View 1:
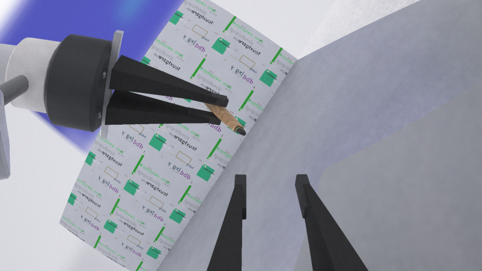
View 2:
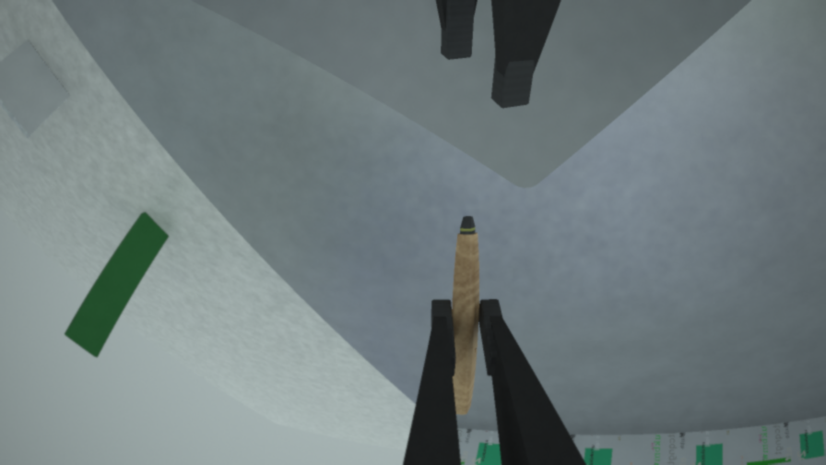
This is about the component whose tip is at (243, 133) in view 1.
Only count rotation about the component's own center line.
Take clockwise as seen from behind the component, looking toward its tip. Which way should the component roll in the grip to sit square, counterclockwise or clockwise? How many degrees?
18 degrees clockwise

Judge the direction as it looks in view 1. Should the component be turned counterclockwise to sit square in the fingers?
Yes

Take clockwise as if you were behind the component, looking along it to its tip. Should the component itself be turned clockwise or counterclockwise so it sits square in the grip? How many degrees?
18 degrees clockwise
